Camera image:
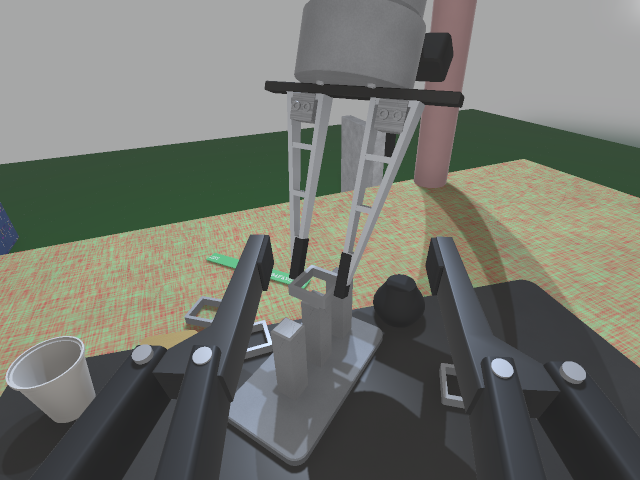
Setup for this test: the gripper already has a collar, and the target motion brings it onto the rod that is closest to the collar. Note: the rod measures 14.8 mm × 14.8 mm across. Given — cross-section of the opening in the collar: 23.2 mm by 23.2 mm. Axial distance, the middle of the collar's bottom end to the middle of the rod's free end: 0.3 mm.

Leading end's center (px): (317, 290)
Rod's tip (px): (316, 298)
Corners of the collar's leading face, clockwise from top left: (287, 294), (311, 273), (346, 285), (324, 309)
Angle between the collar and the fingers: 20 degrees
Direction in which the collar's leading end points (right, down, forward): [0.02, 0.86, 0.51]
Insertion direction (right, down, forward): [0.02, 0.86, 0.51]
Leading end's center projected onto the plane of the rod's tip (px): (317, 290)

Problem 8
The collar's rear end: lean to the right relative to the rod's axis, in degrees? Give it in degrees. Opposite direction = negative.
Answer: 0

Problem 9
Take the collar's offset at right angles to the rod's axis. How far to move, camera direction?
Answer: 8 mm toward the camera.

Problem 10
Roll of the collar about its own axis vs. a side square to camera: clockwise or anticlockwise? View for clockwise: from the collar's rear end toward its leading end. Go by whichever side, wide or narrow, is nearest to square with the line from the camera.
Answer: Clockwise
